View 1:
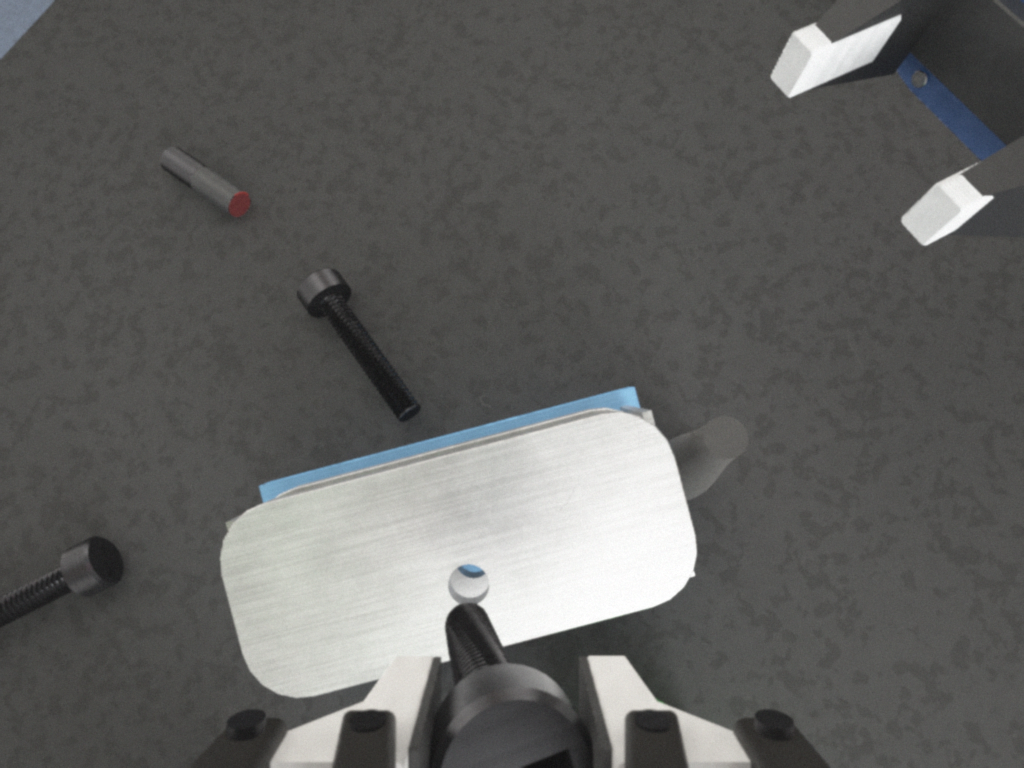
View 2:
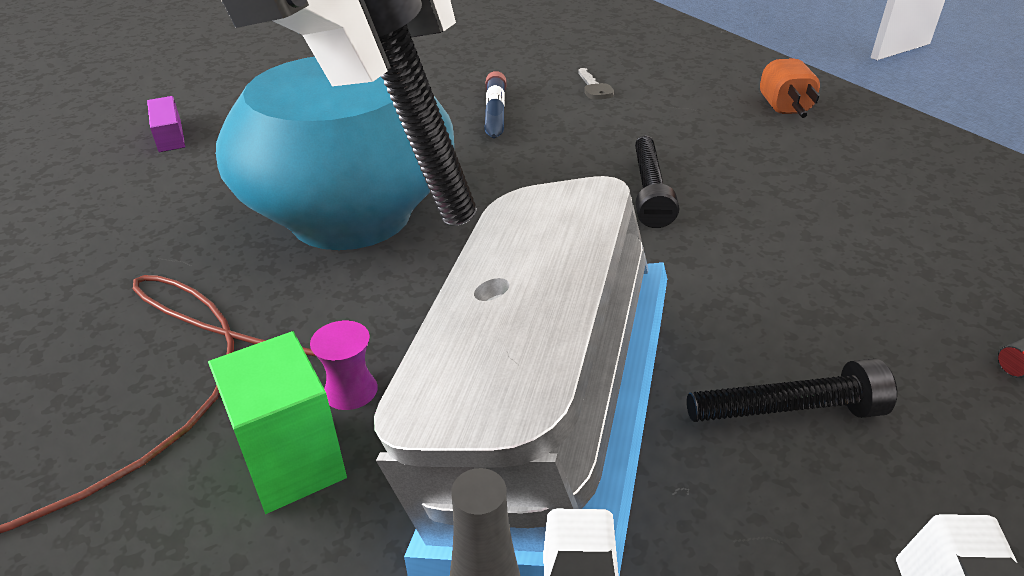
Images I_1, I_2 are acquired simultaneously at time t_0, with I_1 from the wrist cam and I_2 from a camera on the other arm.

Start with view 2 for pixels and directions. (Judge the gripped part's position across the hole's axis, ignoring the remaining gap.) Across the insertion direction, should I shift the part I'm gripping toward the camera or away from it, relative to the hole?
I should shift it away from the camera.
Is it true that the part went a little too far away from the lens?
No
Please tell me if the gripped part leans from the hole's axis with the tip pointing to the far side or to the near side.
Far side
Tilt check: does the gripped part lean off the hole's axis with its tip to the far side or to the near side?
Far side
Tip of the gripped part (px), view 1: [466, 624]
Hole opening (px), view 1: [468, 585]
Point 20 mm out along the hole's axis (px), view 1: [463, 609]
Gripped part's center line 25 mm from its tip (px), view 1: [476, 654]
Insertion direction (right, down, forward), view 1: [0.00, 0.00, 1.00]
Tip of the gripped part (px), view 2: [459, 214]
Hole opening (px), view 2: [491, 289]
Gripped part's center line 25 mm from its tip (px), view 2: [434, 152]
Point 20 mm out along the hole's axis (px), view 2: [473, 241]
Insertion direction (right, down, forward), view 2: [0.29, 0.79, 0.54]
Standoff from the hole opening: 32.0 mm
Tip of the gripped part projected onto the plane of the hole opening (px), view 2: [490, 292]
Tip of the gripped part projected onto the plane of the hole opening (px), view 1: [474, 583]
